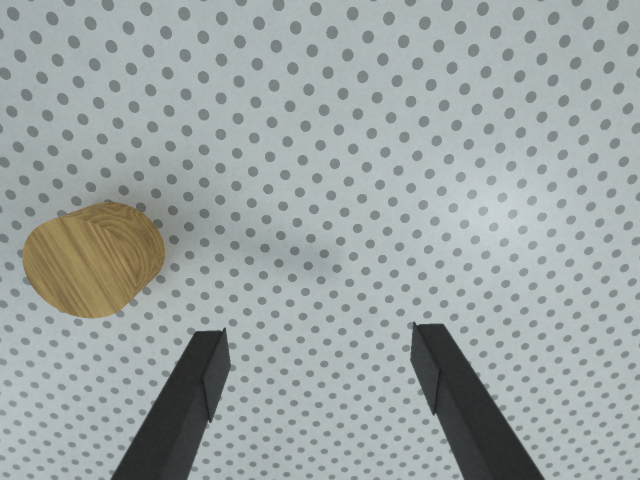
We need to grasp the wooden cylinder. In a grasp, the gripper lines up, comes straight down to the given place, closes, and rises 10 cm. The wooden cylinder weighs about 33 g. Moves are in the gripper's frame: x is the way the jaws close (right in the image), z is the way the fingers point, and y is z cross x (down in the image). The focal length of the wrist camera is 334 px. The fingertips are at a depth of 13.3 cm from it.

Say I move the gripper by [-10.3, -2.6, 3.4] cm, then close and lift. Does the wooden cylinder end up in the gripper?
Yes.

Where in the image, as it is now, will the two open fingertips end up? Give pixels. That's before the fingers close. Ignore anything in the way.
[18, 261] and [176, 256]
